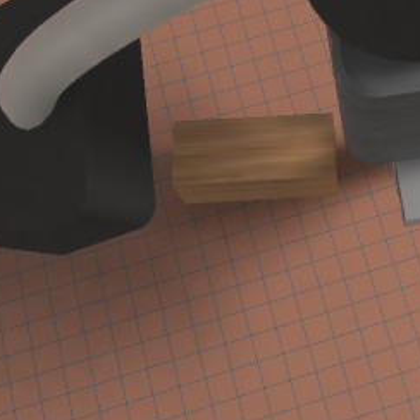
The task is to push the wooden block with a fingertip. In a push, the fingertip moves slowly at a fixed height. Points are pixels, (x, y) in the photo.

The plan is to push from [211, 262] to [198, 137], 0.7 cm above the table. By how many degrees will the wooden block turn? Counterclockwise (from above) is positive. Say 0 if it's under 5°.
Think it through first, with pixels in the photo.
In the photo, it goes mostly up.
The center of mass is at [257, 159]. Projected to the push's height, it's at [259, 163].
The push's line passes left of the center of mass.
Pushing up, left of the center of mass, turns it clockwise.
Answer: -52
